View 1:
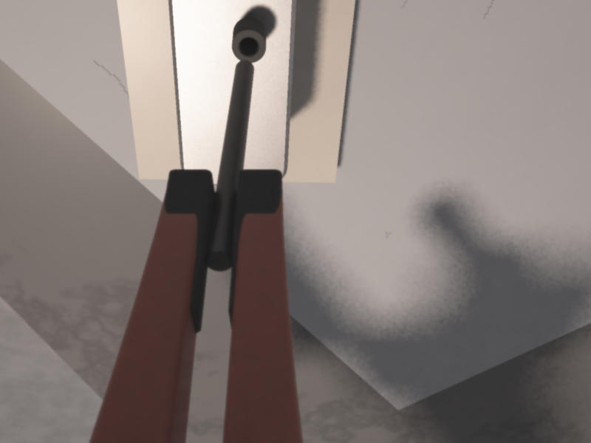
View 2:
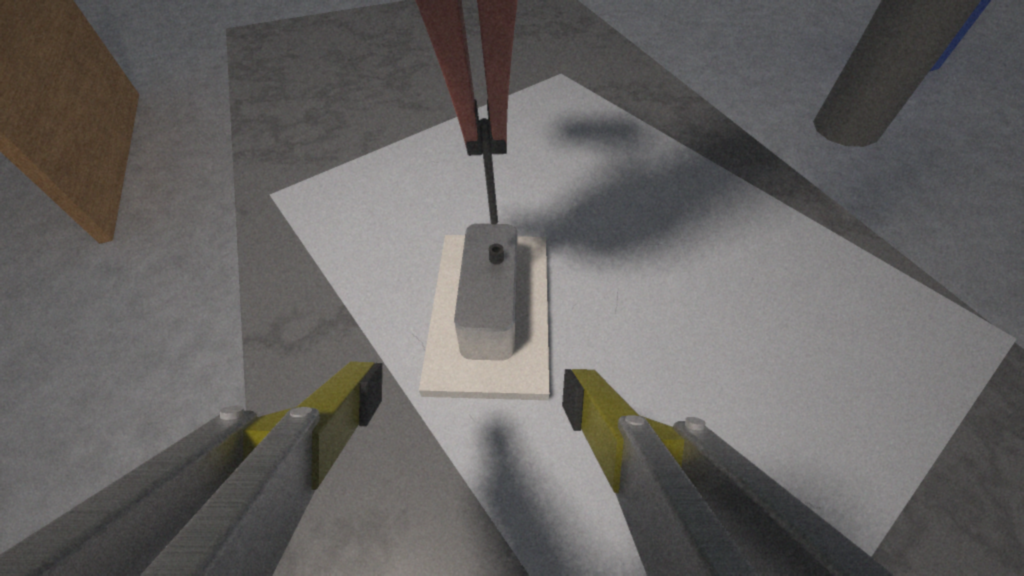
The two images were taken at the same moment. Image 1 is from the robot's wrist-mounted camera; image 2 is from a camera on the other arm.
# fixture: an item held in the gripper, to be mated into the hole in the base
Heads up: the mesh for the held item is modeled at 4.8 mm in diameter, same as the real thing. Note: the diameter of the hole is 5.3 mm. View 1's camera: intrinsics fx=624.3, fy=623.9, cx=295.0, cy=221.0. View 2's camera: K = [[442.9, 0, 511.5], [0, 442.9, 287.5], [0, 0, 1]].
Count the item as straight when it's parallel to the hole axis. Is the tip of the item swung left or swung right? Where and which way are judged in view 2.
It's swung right.

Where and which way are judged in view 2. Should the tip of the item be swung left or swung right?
It should be swung left.

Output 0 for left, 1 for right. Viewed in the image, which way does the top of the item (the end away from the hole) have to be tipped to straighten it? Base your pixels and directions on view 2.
1

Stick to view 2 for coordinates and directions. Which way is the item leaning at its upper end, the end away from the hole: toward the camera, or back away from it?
Toward the camera

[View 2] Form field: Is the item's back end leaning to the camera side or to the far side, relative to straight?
The back end leans 2° to the camera side.

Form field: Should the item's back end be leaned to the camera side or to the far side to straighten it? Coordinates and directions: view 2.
The back end should be leaned 2° to the far side.

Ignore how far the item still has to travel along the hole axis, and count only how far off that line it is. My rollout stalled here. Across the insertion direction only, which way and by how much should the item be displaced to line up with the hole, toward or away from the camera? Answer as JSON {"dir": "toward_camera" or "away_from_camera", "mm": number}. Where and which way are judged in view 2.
{"dir": "toward_camera", "mm": 3.0}

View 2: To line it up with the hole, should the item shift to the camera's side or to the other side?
the camera's side

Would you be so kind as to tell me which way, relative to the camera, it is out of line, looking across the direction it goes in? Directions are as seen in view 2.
Away from the camera
